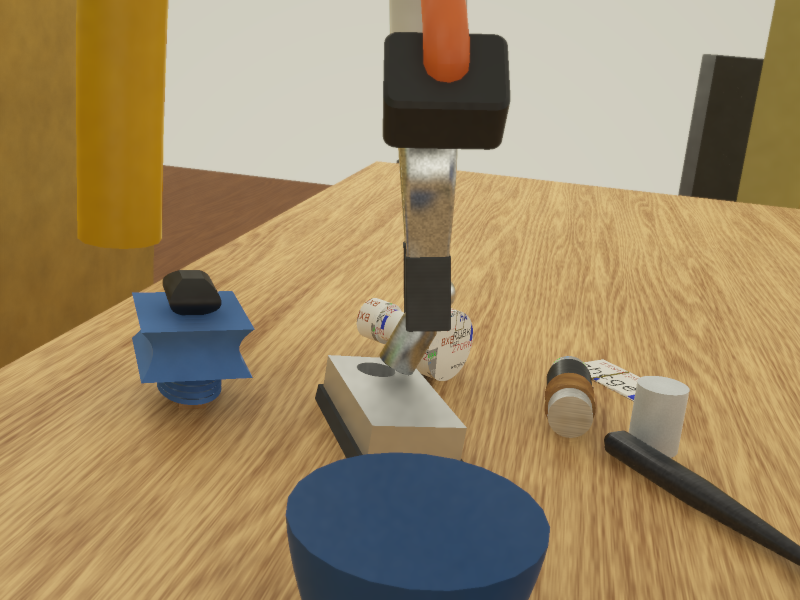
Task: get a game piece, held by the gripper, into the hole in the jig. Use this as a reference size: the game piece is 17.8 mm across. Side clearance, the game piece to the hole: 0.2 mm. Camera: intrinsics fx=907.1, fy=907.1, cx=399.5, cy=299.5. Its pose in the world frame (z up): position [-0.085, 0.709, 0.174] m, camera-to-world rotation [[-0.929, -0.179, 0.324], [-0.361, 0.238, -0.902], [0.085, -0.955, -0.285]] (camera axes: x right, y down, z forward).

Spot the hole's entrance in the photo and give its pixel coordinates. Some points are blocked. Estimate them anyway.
(376, 369)

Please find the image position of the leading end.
(395, 364)

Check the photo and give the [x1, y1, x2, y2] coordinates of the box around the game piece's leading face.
[379, 354, 411, 375]

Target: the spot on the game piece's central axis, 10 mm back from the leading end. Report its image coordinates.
(406, 346)

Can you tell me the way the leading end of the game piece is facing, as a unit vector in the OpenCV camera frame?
[-0.49, 0.84, 0.22]

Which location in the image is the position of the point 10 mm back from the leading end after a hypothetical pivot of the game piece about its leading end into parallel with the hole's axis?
(399, 344)

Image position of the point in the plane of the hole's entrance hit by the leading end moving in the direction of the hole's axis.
(393, 374)

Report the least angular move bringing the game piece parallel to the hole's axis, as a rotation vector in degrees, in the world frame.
[-8, 19, 0]

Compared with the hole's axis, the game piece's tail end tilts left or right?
Right

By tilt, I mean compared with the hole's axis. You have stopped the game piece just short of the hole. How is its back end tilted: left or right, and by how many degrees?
Right, 20°

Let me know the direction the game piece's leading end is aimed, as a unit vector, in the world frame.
[0.38, 0.18, -0.91]

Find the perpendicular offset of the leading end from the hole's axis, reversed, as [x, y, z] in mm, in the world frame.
[8.8, 0.5, 0.6]

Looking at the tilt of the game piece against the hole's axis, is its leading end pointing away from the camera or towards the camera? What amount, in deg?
1 degree towards

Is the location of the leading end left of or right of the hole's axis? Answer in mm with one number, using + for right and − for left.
8.5

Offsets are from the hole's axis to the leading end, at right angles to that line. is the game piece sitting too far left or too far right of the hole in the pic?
too far right

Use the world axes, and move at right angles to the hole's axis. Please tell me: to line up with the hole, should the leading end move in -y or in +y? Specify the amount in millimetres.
0.5 mm +y

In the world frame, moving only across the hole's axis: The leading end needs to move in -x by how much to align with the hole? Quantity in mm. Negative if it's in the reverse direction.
-8.8

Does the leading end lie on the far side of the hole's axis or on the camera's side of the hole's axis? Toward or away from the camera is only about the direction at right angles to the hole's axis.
Camera's side

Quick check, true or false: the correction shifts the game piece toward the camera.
False
